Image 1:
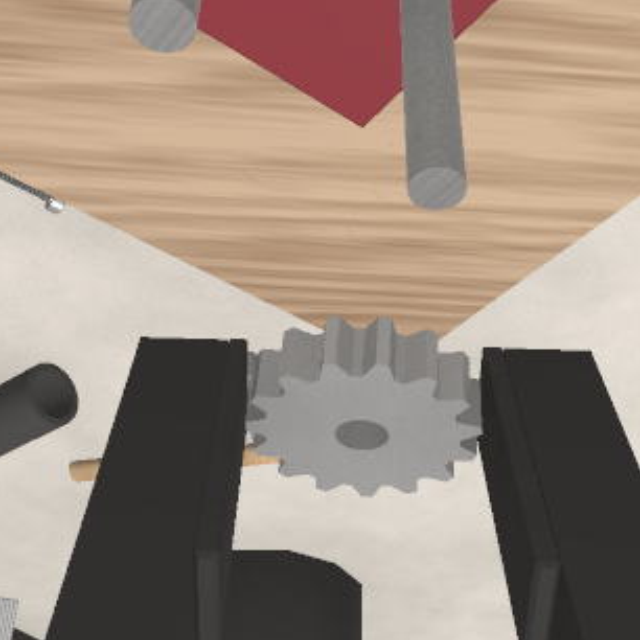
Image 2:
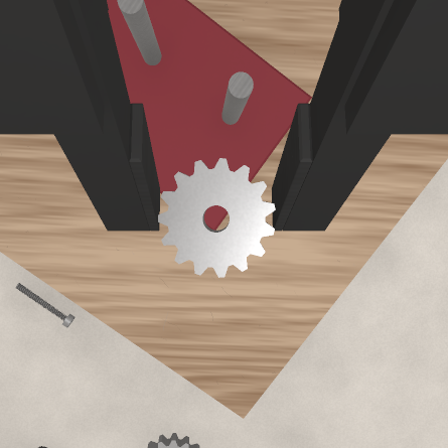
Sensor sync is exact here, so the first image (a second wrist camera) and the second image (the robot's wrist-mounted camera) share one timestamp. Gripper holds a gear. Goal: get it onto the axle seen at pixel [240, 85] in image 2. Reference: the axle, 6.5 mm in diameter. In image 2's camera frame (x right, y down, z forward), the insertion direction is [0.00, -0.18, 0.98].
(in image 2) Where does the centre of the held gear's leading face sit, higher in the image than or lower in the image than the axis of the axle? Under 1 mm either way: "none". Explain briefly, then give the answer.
Leading end at [217, 217], axle at [240, 85]
Gap along the axis ≈ 2.5 mm
Pushed straight on, it lands at [216, 217]
Its miss has a component of 131.8 px down in the image
Scale that way ≈ 3.89 px/mm
Offset = 131.8 / 3.89 = 33.9 mm
Answer: Lower
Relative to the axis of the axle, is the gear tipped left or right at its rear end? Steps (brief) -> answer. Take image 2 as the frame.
Leading end at [217, 217]
10 mm back along its center line: [215, 219]
If it were straight, that would be at [217, 219]
The difference has a component of 2.2 px left
At about 4.04 px/mm, that's 2.2 / 4.04 = 0.5 mm
Its rear end leans asin(0.5 / 10) = 3° that way, so its leading end points right
Answer: Left
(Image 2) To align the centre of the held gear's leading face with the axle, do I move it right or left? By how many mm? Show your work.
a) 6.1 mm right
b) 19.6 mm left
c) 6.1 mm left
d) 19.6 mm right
Leading end at [217, 217], axle at [240, 85]
Gap along the axis ≈ 2.5 mm
Pushed straight on, it lands at [216, 217]
Its miss has a component of 23.0 px left
Scale that way ≈ 3.78 px/mm
Offset = 23.0 / 3.78 = 6.1 mm
Answer: a
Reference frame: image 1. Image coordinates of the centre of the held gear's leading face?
[364, 388]
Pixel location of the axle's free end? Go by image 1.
[437, 189]
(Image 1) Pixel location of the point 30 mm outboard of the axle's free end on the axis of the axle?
[452, 418]
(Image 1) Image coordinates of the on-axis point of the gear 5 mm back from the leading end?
[362, 420]
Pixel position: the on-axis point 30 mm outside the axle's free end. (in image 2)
[250, 57]
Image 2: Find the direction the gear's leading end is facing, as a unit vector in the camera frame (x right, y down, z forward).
[0.06, -0.19, 0.98]
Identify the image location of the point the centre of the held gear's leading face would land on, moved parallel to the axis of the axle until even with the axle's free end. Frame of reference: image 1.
[364, 372]
